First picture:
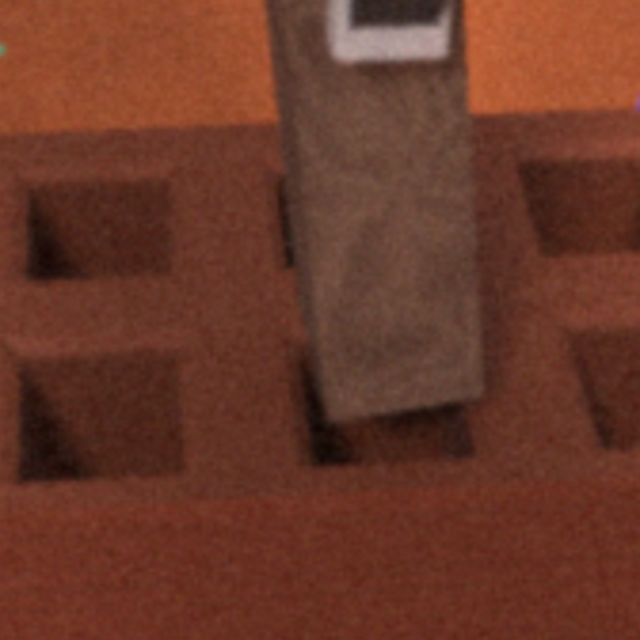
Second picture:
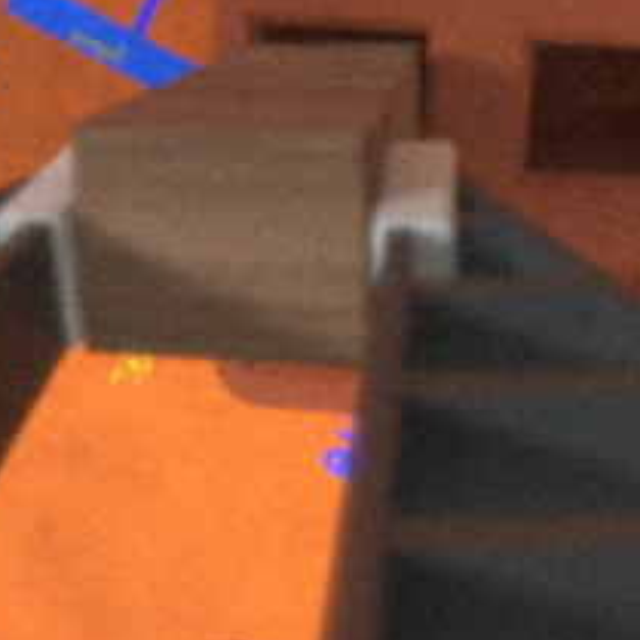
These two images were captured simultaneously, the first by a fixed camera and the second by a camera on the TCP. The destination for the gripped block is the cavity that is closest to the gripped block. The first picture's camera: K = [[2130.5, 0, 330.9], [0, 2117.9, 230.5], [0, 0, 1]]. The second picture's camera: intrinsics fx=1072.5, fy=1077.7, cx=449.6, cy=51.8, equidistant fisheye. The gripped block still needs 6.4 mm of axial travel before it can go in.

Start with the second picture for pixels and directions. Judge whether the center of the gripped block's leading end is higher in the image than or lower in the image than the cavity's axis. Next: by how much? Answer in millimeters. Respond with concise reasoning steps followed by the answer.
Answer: Tip at (334, 110), cavity at (340, 97)
Gap along the axis ≈ 6.4 mm
Pushed straight in, it lands at (339, 100)
Its miss has a component of 2.8 px toward the bottom of the picture
Scale that way ≈ 6.33 px/mm
Offset = 2.8 / 6.33 = 0.4 mm
Final answer: 0.4 mm lower
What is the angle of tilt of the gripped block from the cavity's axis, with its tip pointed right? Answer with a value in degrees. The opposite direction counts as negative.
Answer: 1
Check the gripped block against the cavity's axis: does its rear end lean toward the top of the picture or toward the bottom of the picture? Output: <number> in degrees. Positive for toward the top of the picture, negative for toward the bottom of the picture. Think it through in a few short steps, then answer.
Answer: Tip at (334, 110)
50 mm back along its center line: (272, 183)
If it were straight, that would be at (282, 226)
The difference has a component of 42.0 px toward the top of the picture
At about 9.16 px/mm, that's 42.0 / 9.16 = 4.6 mm
Its rear end leans asin(4.6 / 50) = 5° that way, so its tip points toward the bottom of the picture
Final answer: 5
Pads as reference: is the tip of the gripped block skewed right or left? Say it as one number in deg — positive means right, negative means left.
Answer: 1
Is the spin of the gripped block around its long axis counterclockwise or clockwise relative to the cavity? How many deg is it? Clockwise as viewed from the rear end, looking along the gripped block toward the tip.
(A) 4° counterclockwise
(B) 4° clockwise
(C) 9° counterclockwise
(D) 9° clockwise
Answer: A
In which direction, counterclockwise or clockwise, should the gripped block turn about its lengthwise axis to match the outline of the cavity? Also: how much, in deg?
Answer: 4° clockwise
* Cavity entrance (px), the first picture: (383, 387)
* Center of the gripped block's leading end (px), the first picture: (388, 350)
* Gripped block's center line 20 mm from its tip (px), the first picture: (378, 228)
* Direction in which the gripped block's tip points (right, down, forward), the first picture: [0.08, 0.80, 0.60]
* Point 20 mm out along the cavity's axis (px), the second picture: (324, 131)
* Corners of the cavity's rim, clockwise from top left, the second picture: (259, 25), (428, 35), (420, 167), (256, 156)
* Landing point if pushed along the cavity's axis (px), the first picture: (387, 388)
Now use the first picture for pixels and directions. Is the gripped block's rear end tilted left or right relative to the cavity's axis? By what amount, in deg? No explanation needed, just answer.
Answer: 5° left
